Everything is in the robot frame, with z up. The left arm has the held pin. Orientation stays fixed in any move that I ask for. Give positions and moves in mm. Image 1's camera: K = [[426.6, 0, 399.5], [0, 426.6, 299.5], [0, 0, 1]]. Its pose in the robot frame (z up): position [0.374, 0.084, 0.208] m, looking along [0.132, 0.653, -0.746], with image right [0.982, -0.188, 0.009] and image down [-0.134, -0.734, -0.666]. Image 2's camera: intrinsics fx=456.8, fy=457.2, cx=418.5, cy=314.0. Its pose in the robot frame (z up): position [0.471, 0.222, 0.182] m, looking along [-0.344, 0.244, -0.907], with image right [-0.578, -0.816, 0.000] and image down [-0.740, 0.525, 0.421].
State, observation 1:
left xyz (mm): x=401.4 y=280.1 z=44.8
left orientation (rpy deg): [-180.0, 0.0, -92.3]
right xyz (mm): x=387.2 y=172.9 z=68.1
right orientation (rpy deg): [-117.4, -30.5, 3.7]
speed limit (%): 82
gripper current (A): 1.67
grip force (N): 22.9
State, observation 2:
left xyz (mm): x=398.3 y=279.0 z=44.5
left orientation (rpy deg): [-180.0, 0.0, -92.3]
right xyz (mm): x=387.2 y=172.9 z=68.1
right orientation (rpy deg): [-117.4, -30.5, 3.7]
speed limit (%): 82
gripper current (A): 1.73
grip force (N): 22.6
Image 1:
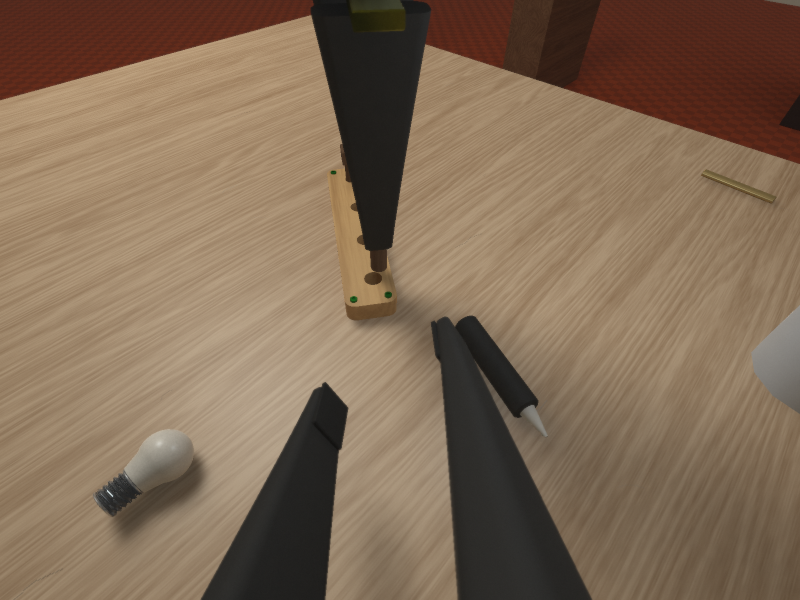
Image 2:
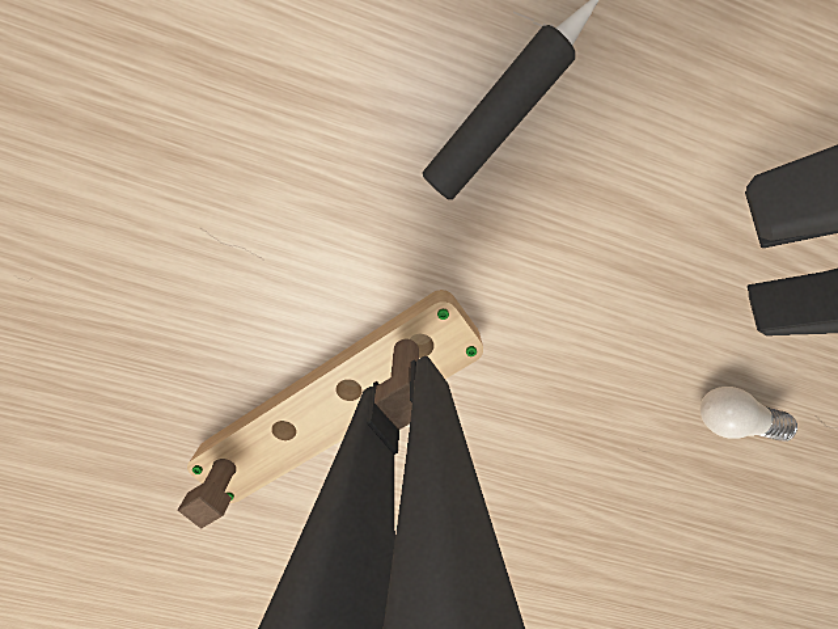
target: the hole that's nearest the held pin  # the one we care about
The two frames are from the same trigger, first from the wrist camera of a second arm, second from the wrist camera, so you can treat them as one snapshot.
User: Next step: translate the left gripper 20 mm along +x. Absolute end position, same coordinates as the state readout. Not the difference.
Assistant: x=418.3 y=279.0 z=44.5
